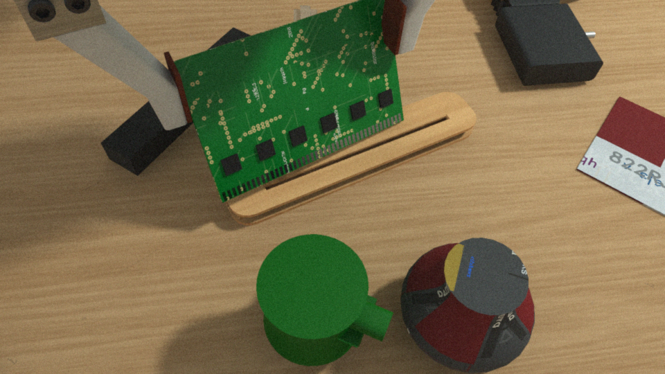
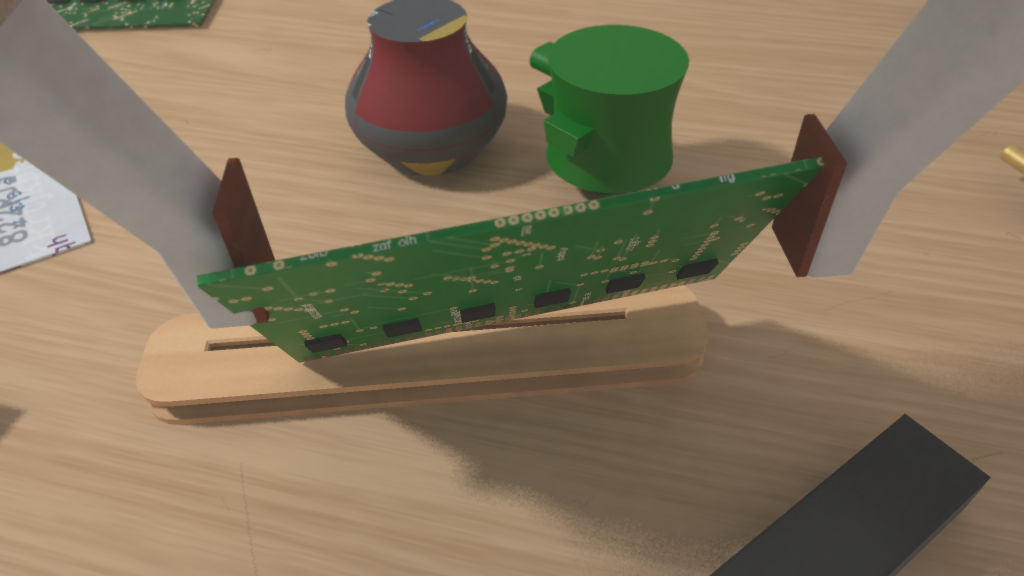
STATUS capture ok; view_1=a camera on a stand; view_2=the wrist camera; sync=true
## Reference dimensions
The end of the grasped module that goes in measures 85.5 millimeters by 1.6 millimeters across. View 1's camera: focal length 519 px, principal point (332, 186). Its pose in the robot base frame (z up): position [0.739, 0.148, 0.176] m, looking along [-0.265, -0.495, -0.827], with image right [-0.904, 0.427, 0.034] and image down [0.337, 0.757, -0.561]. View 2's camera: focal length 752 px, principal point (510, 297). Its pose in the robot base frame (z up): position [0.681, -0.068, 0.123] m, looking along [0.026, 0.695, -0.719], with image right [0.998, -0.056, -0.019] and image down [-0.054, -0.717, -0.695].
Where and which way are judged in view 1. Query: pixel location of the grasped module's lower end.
(319, 158)
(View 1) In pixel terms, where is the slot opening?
(361, 150)
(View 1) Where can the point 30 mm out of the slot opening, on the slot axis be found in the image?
(367, 99)
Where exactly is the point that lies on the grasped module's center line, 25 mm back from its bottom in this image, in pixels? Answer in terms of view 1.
(306, 99)
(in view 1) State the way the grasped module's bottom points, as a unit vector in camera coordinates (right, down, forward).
[0.19, 0.85, 0.49]
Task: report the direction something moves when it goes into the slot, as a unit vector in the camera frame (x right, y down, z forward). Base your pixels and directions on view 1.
[-0.03, 0.56, 0.83]
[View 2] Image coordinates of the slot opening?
(419, 329)
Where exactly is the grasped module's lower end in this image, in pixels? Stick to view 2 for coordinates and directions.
(510, 316)
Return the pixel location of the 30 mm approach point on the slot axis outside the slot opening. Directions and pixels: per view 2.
(402, 216)
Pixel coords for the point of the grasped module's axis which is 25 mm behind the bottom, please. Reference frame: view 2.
(514, 280)
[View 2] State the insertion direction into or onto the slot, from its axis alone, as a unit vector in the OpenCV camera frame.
[0.02, 0.70, 0.72]
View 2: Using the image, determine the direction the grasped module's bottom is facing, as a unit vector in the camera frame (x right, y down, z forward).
[-0.02, 0.27, 0.96]
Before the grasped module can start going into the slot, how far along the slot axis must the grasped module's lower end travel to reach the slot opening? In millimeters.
3 mm
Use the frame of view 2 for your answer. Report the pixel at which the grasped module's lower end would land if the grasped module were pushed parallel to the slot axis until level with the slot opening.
(511, 327)
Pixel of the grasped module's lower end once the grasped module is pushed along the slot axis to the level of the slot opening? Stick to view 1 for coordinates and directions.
(319, 163)
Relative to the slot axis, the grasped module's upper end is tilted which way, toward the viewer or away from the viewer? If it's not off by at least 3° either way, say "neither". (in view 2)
toward
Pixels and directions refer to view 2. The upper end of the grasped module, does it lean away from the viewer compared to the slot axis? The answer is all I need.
no
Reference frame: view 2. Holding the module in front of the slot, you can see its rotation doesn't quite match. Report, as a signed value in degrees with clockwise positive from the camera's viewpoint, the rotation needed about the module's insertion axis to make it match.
+7.1 degrees
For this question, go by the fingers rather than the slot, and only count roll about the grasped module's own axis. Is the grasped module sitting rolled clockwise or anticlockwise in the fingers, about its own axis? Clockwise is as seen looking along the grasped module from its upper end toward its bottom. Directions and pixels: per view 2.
anticlockwise
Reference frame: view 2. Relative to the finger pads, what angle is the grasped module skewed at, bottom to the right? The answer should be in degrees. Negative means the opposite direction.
-0.5
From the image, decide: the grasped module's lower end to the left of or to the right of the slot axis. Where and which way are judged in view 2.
right
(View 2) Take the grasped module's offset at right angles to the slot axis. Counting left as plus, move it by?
19 mm
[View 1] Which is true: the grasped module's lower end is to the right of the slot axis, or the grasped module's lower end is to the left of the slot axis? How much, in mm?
17 mm left
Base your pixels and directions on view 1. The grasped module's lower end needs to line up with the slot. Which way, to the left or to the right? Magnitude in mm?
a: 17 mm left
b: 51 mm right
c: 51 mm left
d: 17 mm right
d
